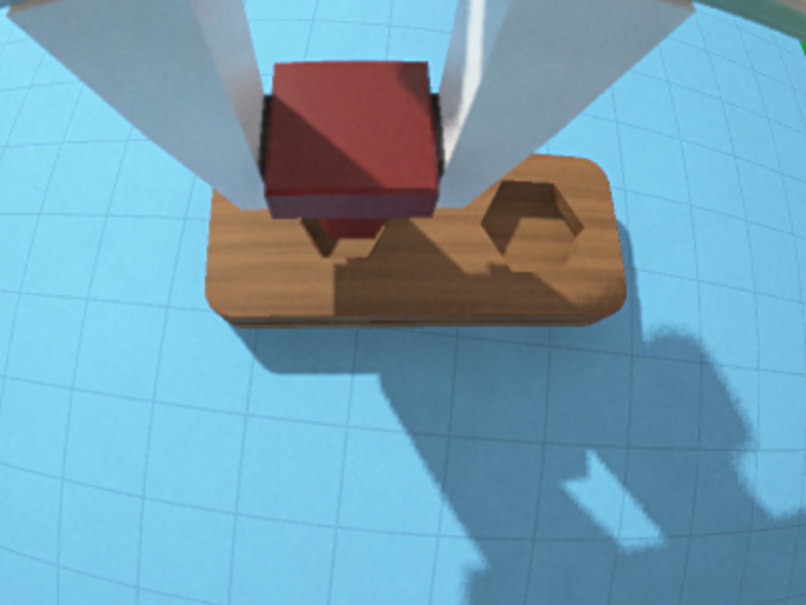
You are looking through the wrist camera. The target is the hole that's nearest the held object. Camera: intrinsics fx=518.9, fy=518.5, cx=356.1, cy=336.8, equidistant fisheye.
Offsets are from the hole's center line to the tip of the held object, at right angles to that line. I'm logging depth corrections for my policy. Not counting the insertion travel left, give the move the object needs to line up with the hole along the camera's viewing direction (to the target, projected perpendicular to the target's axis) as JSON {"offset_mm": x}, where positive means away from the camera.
{"offset_mm": -1.6}

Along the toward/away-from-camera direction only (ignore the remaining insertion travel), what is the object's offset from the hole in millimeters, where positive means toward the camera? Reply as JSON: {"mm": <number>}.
{"mm": -1.6}

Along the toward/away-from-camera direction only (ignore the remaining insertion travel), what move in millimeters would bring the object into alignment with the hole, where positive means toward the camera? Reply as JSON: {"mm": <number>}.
{"mm": 1.6}

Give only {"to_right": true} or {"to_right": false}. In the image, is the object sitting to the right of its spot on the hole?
{"to_right": true}
